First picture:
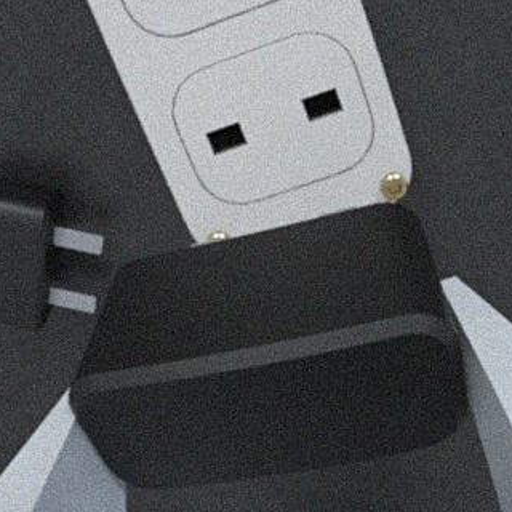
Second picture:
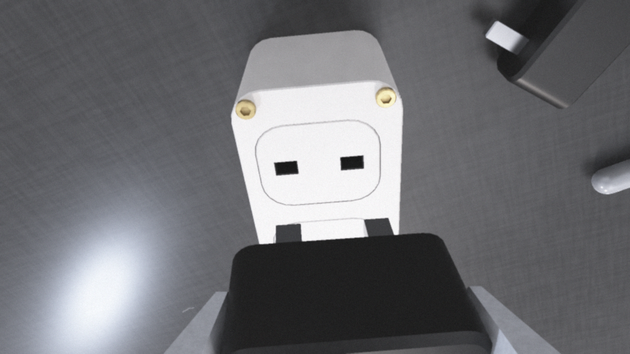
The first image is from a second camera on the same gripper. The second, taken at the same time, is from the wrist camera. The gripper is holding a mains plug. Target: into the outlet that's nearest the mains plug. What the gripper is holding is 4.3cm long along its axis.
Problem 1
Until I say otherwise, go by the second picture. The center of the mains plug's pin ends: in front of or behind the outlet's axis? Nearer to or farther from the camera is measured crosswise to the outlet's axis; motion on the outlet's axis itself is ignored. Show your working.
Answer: The second picture: tip at (332, 226), outlet at (319, 165)
The first picture: tip at (275, 234), outlet at (274, 122)
Let g be the gap along the axis, d the offset away from the second picture's camera, and s the offset to the right in the second picture
s ≈ 2.8 mm
In the second picture it looks 15.5 mm out along the axis: 0.57 g + 0.82 d - 0.01 s = 15.5
In the first picture it looks 18.6 mm out along the axis: 0.3 g - 0.93 d + 0.23 s = 18.6
Solving: g = 37.6 mm, d = -7.2 mm
So: in front
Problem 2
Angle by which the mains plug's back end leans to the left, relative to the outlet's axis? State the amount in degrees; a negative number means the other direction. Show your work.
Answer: Tip at (332, 226)
30 mm back along its center line: (348, 324)
If it were straight, that would be at (339, 329)
The difference has a component of 9.0 px to the right
At about 5.11 px/mm, that's 9.0 / 5.11 = 1.8 mm
Its back end leans asin(1.8 / 30) = 3° that way, so its tip points to the left
So: -3
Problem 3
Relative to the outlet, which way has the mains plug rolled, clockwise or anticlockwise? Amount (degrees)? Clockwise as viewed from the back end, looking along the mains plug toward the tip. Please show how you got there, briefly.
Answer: Across its tip, its midline runs from (276, 230) to (387, 222)
Matched to the outlet, that would run from (276, 232) to (387, 219)
So it's rolled about 4° clockwise
So: clockwise, 4 deg
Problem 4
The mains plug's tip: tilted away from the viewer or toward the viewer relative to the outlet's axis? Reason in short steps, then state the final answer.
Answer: If it were straight, the mains plug would be seen about 43° from end-on
It's seen about 40° from end-on
Its back end leans 43 - 40 = 3° toward the viewer, so its tip points away from the viewer
So: away
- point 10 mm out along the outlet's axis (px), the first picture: (275, 137)
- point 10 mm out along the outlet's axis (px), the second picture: (319, 183)
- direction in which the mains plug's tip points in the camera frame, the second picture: [-0.07, -0.54, 0.84]
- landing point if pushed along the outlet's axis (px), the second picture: (326, 147)
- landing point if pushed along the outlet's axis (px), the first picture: (271, 155)
